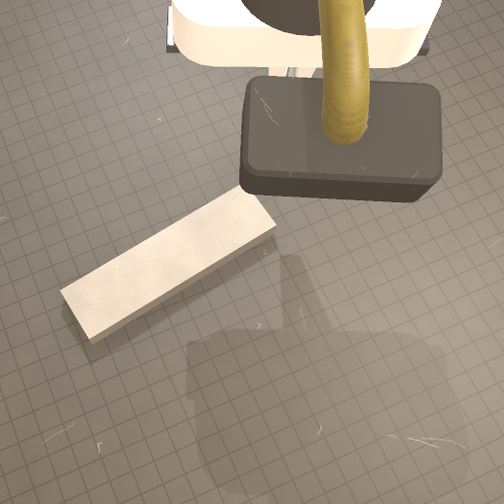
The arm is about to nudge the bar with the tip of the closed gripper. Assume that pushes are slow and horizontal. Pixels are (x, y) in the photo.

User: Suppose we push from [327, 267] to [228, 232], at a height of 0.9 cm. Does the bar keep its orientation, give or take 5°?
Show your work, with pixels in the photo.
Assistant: In the photo, it goes mostly left.
The center of mass is at [170, 261].
The push's line passes above the center of mass.
Pushing left, above the center of mass, turns it counterclockwise.
Answer: No
